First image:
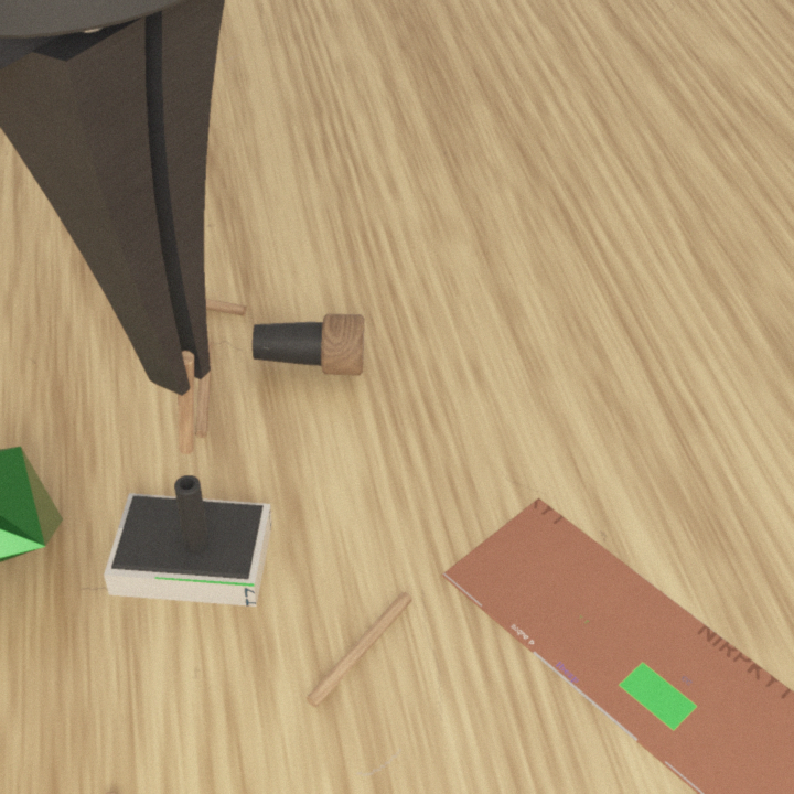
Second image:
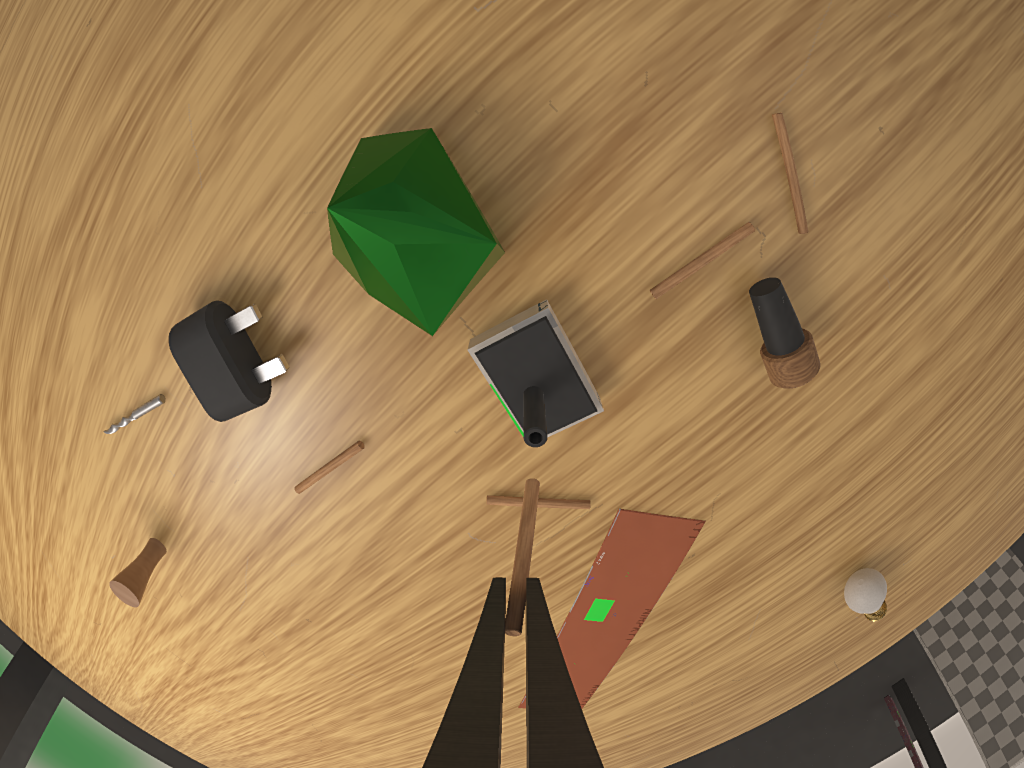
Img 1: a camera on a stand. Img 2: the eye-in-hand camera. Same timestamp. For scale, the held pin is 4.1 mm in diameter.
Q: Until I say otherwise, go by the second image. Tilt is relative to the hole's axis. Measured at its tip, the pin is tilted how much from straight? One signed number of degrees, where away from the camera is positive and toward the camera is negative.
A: -13°
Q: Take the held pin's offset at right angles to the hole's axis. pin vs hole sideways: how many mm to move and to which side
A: 1.3 mm, right
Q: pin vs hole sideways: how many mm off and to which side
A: 1.3 mm, left
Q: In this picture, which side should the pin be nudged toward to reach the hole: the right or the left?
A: It should be nudged toward the right.
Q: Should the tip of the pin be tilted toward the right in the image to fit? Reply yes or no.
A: no
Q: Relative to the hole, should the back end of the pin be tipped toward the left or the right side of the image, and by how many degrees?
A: Toward the right side, 7 degrees
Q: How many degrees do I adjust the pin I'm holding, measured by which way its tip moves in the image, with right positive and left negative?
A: -7°
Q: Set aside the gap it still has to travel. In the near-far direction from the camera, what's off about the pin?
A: It's too far from the camera.
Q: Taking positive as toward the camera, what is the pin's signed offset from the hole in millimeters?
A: -3.0 mm
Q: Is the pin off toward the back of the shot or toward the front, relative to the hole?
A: Toward the back
